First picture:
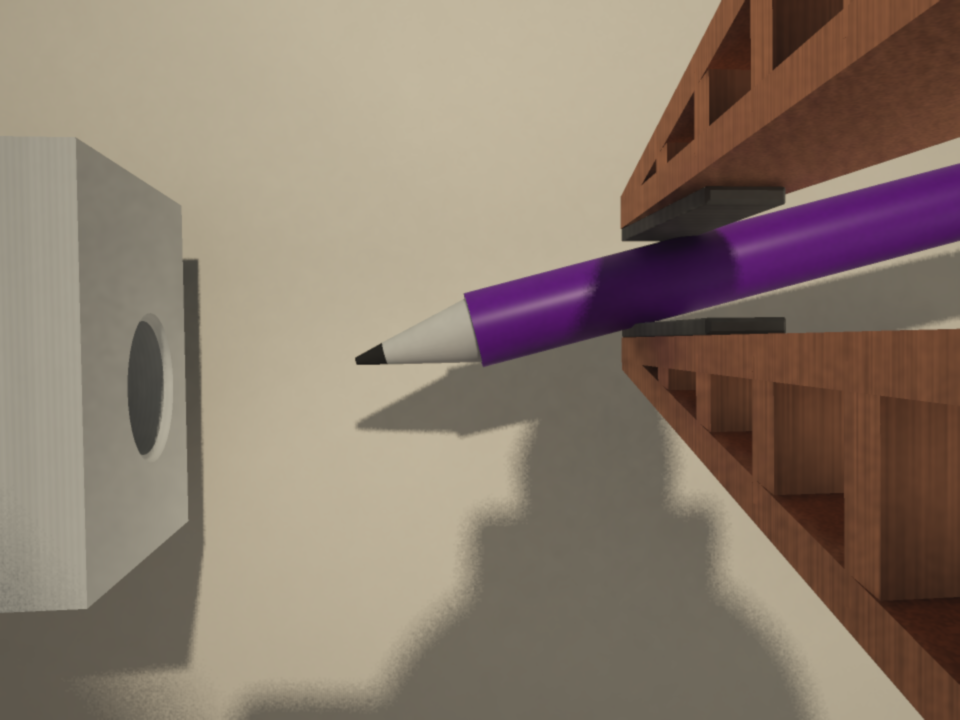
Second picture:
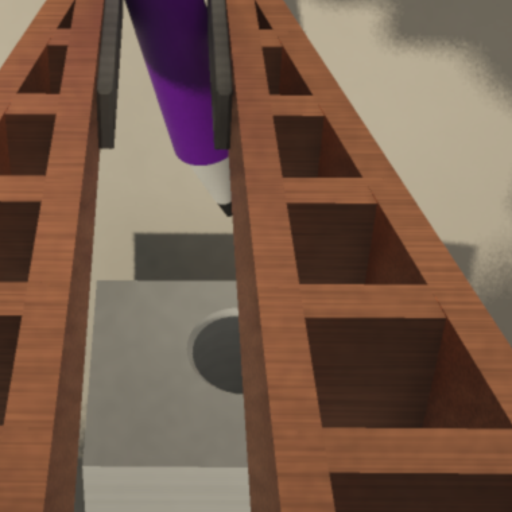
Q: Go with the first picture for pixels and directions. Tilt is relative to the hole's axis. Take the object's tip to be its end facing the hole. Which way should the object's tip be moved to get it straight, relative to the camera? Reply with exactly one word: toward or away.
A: toward
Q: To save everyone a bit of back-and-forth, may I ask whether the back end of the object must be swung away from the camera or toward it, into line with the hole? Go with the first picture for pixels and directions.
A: Away
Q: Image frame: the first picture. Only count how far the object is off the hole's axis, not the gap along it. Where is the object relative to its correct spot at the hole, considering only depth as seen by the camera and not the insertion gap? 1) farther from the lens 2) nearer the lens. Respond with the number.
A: 1
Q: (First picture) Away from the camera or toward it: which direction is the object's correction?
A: Toward the camera.
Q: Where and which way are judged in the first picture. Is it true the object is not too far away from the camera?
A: No
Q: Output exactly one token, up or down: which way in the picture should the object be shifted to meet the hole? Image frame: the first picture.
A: down
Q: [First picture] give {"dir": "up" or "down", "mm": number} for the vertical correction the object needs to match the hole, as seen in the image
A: {"dir": "down", "mm": 2.9}
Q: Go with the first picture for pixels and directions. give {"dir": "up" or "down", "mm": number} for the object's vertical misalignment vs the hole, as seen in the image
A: {"dir": "up", "mm": 2.9}
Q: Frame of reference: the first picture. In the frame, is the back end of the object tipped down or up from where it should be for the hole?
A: up
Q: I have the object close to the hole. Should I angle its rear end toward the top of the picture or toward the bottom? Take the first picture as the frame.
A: Bottom
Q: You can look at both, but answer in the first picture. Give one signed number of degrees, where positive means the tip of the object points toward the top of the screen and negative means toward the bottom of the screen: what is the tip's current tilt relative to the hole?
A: -14
